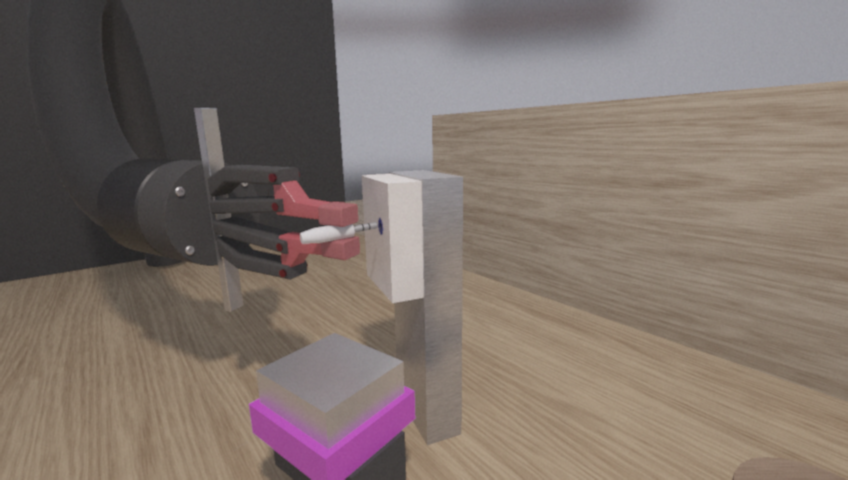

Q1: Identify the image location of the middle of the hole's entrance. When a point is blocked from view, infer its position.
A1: (380, 226)
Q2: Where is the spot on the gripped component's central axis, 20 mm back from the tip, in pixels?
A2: (340, 231)
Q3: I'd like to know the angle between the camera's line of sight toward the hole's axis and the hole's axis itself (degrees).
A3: 73.8
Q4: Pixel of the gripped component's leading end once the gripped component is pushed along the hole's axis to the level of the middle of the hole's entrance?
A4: (380, 224)
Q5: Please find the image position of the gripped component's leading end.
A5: (376, 225)
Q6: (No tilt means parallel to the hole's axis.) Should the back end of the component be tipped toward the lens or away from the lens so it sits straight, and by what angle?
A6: Away from the lens, 7.1°
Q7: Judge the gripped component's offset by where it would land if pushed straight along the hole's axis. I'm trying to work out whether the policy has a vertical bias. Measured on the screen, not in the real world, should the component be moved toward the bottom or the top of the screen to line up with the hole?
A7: Bottom
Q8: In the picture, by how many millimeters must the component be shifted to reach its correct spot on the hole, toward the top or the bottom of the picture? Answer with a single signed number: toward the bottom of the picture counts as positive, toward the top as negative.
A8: +0.8 mm
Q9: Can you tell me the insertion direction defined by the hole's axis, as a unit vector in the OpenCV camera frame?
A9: [0.92, -0.11, 0.37]
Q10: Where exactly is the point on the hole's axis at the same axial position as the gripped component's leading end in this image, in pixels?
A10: (376, 226)
